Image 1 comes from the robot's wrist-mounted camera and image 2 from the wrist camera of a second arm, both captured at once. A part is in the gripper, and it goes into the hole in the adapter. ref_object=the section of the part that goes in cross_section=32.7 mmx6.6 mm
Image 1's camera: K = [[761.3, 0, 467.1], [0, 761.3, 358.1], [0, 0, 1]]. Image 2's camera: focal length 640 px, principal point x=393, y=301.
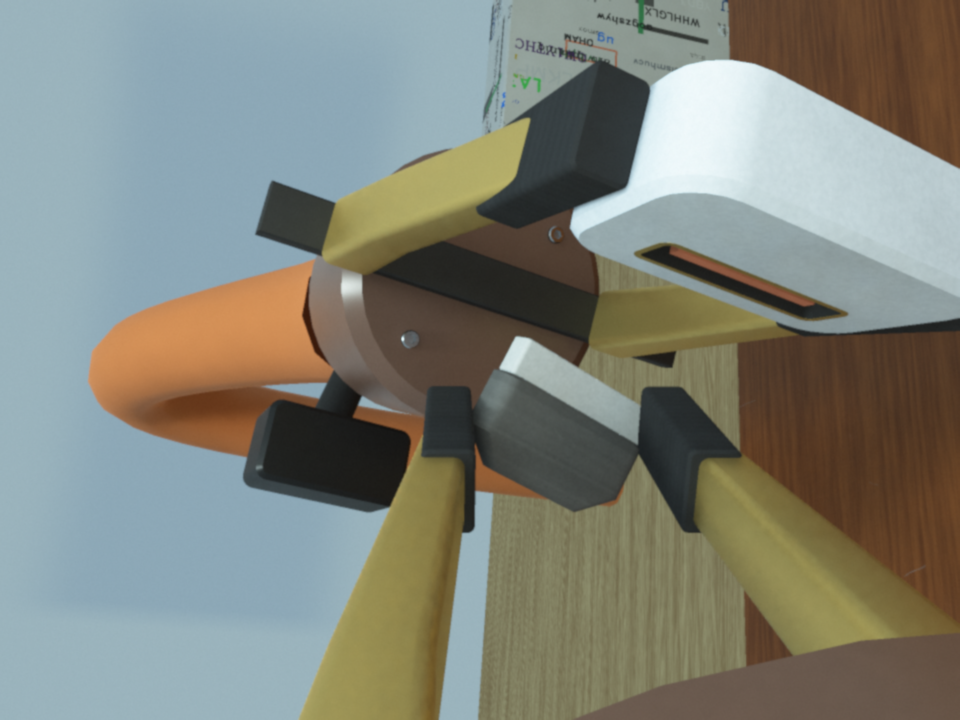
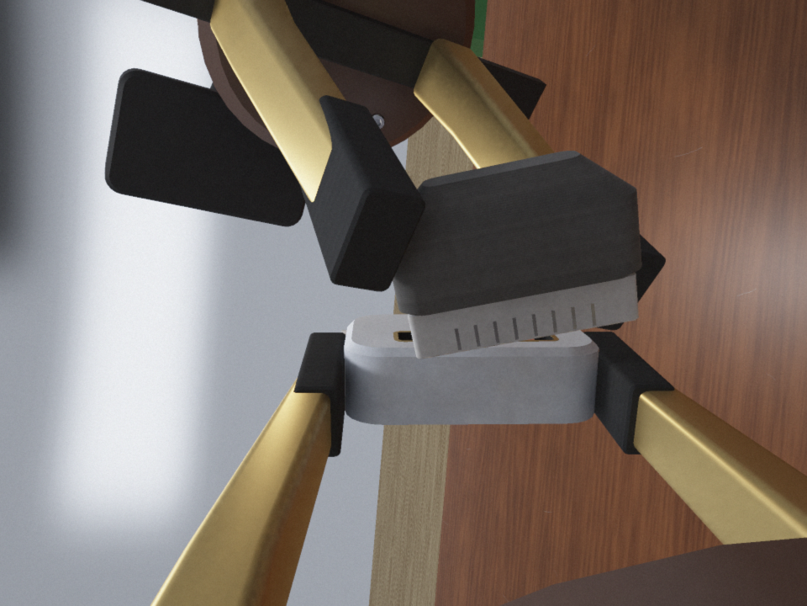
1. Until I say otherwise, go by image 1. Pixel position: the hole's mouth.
x=743, y=284
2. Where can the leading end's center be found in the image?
x=587, y=375
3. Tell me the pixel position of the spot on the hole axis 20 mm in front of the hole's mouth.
x=721, y=414
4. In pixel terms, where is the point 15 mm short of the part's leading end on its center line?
x=552, y=443
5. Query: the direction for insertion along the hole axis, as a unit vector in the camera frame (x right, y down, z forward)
[0.22, -0.96, 0.17]
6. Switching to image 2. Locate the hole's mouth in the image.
x=474, y=336
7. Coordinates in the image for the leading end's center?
x=522, y=331
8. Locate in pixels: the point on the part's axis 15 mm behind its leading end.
x=509, y=236
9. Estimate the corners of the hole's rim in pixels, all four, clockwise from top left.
x=397, y=332, x=546, y=331, x=555, y=340, x=398, y=340
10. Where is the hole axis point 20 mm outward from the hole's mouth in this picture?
x=477, y=244
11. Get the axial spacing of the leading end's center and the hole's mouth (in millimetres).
11.6 mm
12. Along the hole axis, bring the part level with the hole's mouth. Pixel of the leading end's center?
x=519, y=404
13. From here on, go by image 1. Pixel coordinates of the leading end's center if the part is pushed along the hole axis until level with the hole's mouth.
x=598, y=319
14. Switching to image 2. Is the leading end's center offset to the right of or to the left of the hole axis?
Right
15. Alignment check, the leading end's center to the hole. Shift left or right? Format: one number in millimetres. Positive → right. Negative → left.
-8.4
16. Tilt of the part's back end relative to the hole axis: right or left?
Left
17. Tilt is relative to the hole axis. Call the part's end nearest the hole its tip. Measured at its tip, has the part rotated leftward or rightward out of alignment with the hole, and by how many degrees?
Rightward, 10°
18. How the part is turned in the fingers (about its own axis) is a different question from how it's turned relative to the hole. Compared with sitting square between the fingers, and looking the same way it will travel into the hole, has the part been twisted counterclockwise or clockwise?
clockwise
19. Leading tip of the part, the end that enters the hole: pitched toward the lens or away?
Away
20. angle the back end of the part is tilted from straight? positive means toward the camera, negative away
+12°
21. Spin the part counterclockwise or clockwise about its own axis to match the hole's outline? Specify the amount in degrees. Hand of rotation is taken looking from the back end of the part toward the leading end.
Counterclockwise, 3°
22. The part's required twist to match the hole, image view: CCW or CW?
CCW
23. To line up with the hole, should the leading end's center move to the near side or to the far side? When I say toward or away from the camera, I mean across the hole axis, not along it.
Far side
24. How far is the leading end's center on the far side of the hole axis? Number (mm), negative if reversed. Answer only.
-40.4
